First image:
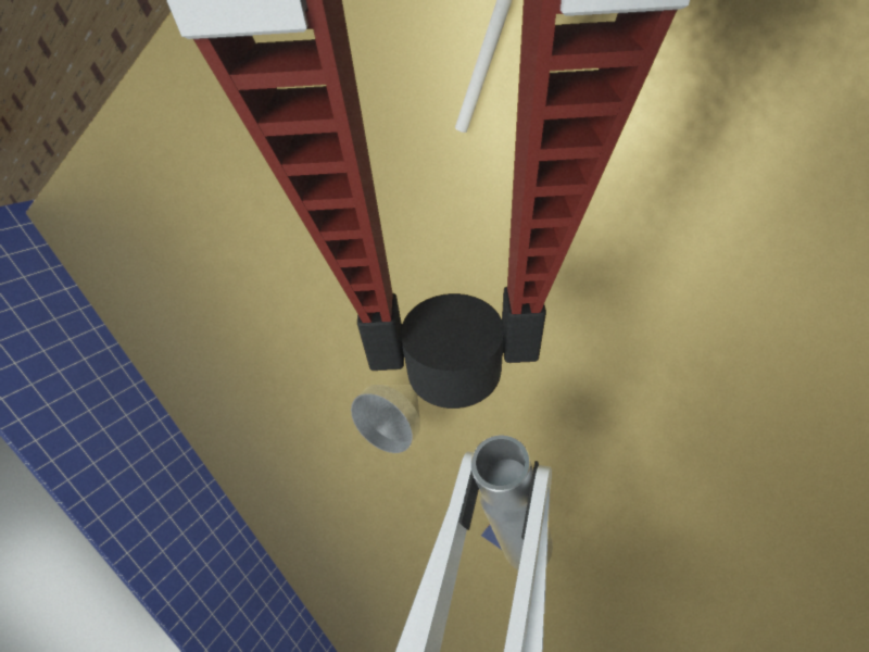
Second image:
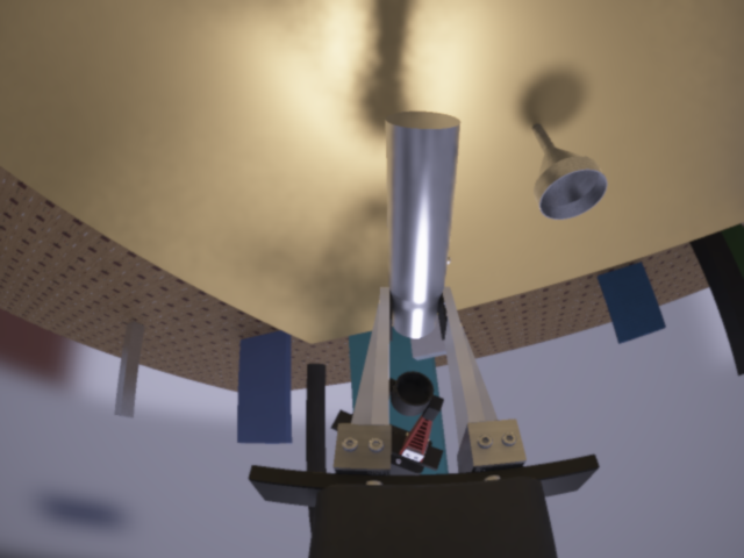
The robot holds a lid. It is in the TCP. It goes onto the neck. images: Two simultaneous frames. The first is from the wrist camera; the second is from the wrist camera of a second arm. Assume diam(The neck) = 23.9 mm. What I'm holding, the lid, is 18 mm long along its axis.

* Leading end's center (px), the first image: [454, 368]
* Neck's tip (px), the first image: [500, 461]
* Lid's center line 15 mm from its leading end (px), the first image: [452, 335]
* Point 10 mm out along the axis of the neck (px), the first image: [496, 450]
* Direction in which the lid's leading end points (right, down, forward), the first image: [0.04, 0.68, 0.73]
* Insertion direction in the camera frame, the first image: [0.22, 0.66, 0.72]
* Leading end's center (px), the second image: [414, 387]
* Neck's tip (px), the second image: [413, 321]
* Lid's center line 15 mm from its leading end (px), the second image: [409, 397]
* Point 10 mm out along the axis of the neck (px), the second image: [413, 333]
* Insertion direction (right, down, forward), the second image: [-0.04, -0.77, -0.64]
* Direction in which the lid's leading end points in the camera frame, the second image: [0.13, -0.72, -0.68]
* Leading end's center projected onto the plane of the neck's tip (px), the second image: [421, 324]
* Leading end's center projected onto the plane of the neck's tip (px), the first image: [489, 464]
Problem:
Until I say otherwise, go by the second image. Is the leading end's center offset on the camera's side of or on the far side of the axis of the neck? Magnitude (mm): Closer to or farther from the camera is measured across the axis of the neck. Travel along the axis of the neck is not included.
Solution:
Camera's side, 2 mm
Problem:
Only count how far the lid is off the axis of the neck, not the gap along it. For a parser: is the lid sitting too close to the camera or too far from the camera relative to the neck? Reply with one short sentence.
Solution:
It is too close to the camera.
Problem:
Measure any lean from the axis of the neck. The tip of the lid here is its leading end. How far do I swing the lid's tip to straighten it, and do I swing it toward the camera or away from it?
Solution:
2°, away from the camera
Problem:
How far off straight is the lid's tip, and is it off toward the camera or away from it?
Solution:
2°, toward the camera
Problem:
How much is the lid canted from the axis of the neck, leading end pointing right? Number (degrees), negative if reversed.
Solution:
10
